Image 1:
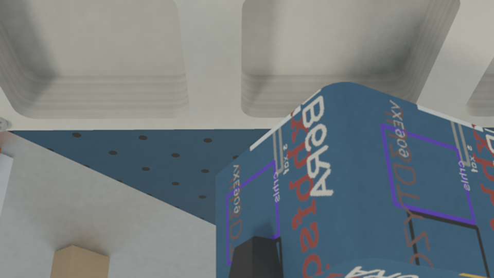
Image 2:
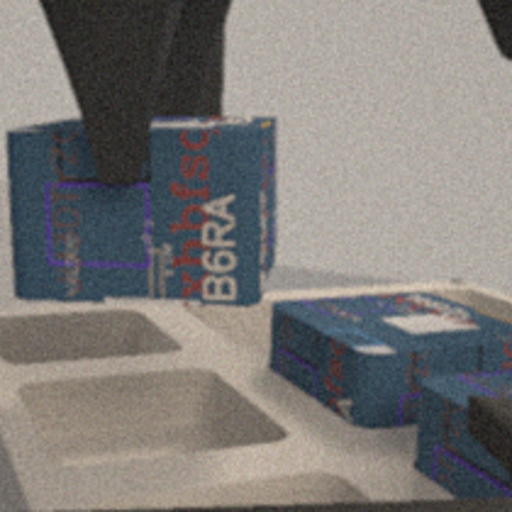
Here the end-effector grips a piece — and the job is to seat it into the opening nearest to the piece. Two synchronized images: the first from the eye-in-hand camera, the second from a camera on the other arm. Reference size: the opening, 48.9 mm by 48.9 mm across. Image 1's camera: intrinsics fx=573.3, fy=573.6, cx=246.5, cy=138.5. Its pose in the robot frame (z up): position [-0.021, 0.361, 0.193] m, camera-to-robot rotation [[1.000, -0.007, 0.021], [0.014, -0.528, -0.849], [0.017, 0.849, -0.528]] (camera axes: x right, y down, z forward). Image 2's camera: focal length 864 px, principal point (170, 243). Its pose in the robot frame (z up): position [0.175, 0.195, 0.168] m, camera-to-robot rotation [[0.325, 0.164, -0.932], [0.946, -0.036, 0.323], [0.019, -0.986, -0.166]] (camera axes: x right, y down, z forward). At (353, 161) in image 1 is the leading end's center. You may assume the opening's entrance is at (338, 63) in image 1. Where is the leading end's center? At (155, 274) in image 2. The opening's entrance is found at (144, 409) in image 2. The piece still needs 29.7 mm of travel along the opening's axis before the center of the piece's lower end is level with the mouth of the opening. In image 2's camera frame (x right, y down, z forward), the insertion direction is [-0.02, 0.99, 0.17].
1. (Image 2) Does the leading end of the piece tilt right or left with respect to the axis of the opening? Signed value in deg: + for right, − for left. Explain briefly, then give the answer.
Leading end at (155, 274)
30 mm back along its center line: (152, 131)
If it were straight, that would be at (158, 131)
The difference has a component of 5.3 px left
At about 4.88 px/mm, that's 5.3 / 4.88 = 1.1 mm
Its rear end leans asin(1.1 / 30) = 2° that way, so its leading end points right
Final answer: 2

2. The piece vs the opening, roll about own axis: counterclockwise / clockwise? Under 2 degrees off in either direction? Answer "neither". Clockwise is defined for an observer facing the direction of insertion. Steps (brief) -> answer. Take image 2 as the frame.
Across its leading end, its midline runs from (47, 271) to (269, 277)
Matched to the opening, that would run from (43, 285) to (259, 265)
So it's rolled about 30° clockwise
Final answer: Clockwise

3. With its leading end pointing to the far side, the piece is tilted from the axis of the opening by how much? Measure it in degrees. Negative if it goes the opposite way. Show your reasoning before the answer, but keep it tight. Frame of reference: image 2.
If it were straight, the piece would be seen about 78° from end-on
It's seen about 77° from end-on
Its rear end leans 78 - 77 = 1° to the near side, so its leading end points to the far side
Final answer: 1

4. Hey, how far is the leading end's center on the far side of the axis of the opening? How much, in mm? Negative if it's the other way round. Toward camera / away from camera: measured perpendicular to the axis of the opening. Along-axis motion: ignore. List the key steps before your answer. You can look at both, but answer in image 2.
Image 2: leading end at (155, 274), opening at (144, 409)
Image 1: leading end at (353, 161), opening at (338, 63)
Let g be the gap along the axis, d the offset away from image 2's camera, and s the offset to the right in image 2
s ≈ 2.0 mm
In image 2 it looks 28.0 mm out along the axis: 0.94 g + 0.35 d = 28.0
In image 1 it looks 0.6 mm across the axis (right is positive): -0.86 d + 0.51 s = 0.6
Solving: g = 29.6 mm, d = 0.5 mm
Final answer: 0.5

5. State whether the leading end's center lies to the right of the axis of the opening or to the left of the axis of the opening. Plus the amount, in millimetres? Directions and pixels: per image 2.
2.0 mm right

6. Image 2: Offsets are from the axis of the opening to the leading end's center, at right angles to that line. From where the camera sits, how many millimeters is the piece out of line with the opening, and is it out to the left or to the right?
2.0 mm, to the right
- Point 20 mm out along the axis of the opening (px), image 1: (346, 129)
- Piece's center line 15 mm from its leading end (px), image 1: (362, 225)
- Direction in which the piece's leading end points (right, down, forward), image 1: [-0.03, -0.87, 0.49]
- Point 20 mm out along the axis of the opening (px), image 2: (145, 319)
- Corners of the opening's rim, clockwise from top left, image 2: (13, 384), (208, 366), (298, 439), (55, 469)
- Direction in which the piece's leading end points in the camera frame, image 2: [0.02, 0.98, 0.19]
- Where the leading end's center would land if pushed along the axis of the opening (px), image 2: (153, 408)
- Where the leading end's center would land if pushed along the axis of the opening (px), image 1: (339, 57)
